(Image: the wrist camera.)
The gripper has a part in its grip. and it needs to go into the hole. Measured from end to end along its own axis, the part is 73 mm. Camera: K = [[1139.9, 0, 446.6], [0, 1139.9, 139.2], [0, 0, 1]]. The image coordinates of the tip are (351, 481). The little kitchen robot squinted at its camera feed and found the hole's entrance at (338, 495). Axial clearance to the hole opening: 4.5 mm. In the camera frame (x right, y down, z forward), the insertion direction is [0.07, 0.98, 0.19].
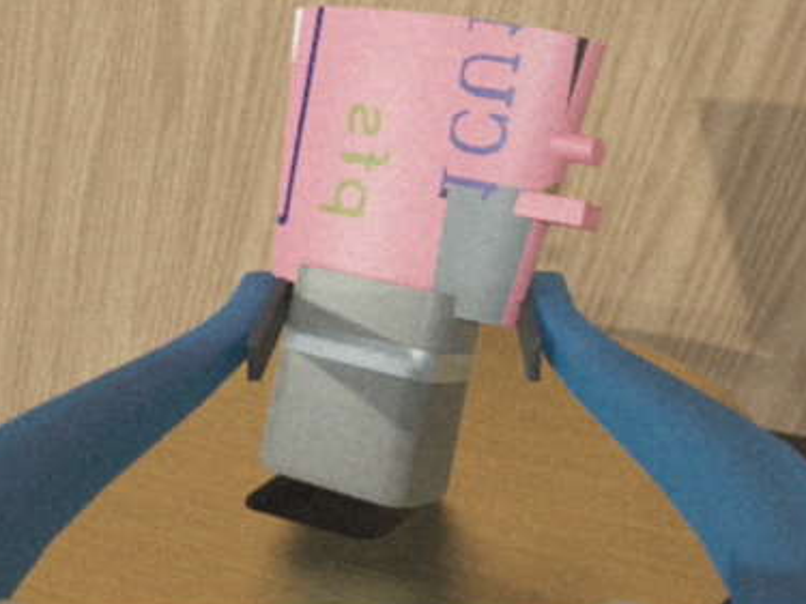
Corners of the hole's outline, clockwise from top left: (232, 505), (307, 453), (444, 486), (375, 545)
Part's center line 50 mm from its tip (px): (414, 168)
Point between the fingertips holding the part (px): (403, 284)
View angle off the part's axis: 79 degrees
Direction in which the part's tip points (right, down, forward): [-0.19, 0.98, -0.10]
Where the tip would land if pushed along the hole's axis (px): (354, 507)
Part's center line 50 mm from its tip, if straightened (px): (323, 170)
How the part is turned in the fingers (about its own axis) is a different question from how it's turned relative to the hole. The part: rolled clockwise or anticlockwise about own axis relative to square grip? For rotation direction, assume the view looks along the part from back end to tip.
Clockwise
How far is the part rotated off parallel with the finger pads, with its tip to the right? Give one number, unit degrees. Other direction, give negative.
-11
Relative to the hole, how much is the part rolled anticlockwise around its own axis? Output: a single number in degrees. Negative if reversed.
7
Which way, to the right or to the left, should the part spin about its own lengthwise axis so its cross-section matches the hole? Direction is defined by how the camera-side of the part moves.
Left
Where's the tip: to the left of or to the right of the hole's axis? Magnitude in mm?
Right, 2.3 mm
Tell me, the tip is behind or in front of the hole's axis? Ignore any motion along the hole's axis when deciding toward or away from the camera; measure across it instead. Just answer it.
In front
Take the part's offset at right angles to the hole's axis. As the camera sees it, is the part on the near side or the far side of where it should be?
the near side
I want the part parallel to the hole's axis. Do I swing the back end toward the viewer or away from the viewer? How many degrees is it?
Toward, 15 degrees
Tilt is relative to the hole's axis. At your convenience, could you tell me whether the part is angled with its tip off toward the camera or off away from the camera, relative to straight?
Toward
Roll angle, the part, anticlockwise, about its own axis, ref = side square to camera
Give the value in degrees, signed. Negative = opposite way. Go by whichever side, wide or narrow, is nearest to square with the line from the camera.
-26
